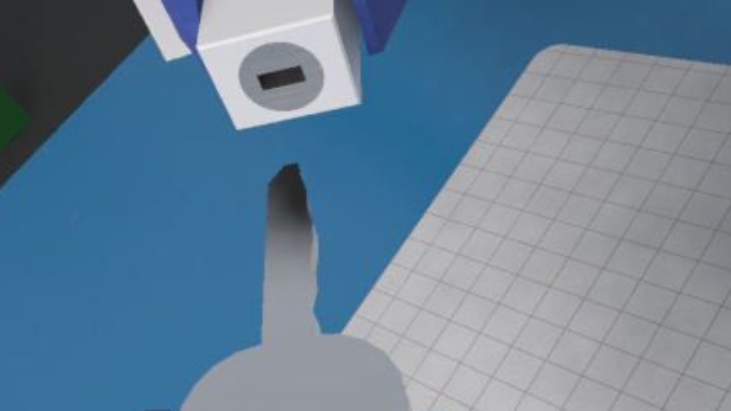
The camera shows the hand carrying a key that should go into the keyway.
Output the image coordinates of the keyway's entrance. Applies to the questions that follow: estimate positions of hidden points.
(281, 78)
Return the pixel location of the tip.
(293, 171)
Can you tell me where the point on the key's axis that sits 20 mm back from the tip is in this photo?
(292, 284)
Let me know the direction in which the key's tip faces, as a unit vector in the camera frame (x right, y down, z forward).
[0.00, -0.76, 0.65]
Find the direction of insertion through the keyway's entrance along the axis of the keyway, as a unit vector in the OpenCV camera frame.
[0.03, -0.83, 0.56]
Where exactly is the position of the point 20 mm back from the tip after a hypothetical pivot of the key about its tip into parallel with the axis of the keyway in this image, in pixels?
(287, 295)
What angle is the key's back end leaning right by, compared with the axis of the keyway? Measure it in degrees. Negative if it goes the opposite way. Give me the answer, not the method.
1
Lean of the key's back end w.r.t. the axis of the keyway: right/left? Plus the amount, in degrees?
1 degree right
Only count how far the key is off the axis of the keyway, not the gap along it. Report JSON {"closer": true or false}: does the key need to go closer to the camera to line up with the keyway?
{"closer": true}
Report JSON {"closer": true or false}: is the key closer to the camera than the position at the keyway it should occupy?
{"closer": false}
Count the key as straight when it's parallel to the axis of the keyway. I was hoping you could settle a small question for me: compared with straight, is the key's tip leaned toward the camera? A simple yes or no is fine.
No
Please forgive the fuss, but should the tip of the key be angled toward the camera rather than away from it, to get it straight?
Yes
